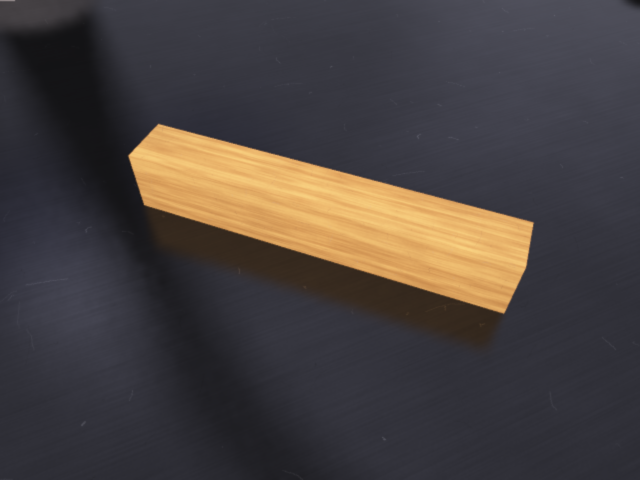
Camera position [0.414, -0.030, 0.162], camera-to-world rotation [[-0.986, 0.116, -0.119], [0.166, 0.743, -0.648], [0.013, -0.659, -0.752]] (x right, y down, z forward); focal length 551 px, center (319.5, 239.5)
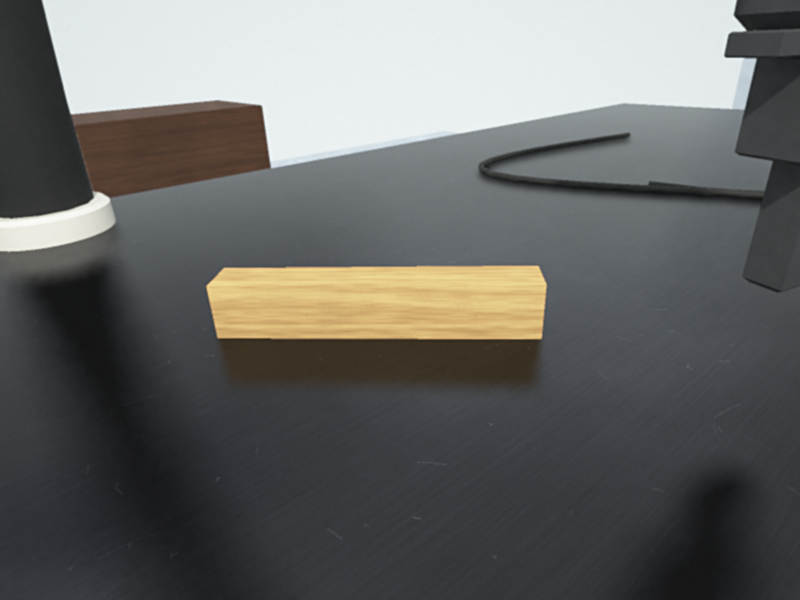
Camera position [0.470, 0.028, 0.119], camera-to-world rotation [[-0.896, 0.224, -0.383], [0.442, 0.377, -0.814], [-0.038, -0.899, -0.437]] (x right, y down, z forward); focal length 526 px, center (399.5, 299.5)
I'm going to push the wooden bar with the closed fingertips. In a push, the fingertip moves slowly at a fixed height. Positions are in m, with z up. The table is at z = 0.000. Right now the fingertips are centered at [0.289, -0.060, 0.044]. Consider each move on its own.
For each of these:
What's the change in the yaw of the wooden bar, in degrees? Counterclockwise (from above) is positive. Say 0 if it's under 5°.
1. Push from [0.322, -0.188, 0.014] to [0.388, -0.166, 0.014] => -16
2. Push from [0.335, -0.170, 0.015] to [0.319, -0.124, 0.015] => -15
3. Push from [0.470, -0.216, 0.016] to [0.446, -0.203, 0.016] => 0
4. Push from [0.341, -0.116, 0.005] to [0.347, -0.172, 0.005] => 29
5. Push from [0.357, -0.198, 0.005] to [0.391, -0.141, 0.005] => -37
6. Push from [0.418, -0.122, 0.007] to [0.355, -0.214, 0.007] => 28
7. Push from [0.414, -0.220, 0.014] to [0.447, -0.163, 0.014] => 36
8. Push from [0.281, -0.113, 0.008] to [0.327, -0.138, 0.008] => 0
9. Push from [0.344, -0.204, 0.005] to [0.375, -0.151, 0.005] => -26
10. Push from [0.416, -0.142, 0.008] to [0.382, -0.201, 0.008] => -30
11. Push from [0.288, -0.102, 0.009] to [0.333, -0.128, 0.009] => 0
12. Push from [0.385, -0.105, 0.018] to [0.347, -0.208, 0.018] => 52
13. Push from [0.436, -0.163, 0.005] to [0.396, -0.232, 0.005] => -47
